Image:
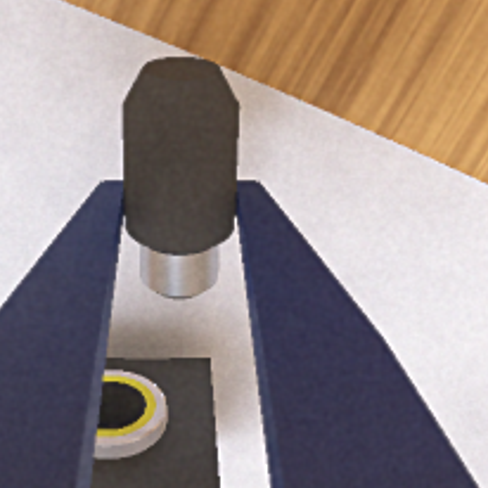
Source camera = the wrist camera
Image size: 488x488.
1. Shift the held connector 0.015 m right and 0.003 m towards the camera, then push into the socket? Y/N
No. That move goes the wrong way. Shift the held connector 0.015 m left and 0.003 m towards the camera. Then slide it straight in.
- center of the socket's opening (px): (109, 405)
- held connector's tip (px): (179, 284)
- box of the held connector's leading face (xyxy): [152, 269, 206, 299]
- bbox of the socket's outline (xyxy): [71, 381, 146, 430]
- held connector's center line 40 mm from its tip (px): (181, 97)
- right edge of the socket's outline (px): (146, 404)
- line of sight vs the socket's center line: 48 degrees
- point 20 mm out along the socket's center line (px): (104, 332)
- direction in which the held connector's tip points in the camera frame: [-0.01, 0.91, 0.41]
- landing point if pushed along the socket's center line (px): (178, 394)
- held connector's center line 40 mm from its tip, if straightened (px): (179, 96)
